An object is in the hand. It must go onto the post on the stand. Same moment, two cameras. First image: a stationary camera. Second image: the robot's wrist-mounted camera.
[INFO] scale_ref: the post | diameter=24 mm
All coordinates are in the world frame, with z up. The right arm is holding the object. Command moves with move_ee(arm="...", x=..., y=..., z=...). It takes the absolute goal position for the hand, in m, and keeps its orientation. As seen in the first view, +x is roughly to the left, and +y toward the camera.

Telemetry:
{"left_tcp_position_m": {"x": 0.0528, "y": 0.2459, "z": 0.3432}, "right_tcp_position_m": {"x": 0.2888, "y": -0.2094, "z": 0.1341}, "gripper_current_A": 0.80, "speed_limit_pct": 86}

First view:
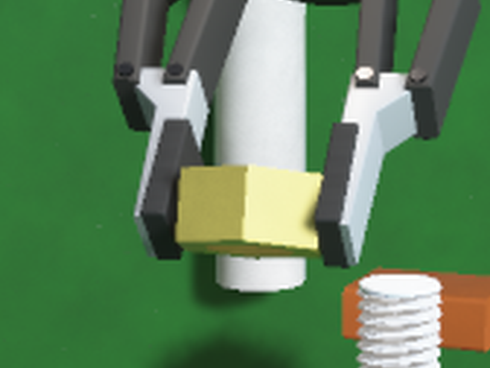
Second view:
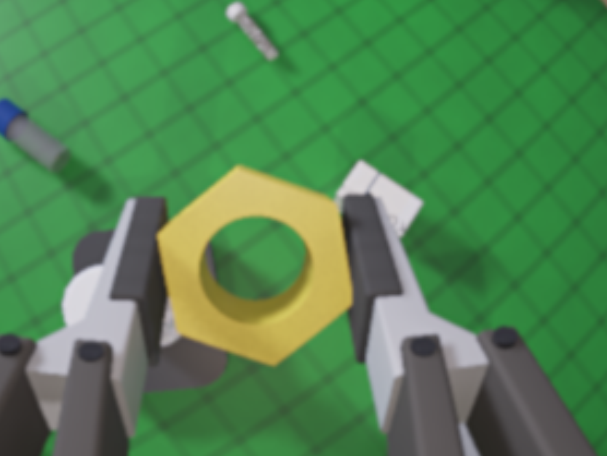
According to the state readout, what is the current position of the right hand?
{"x": 0.2888, "y": -0.2094, "z": 0.1341}
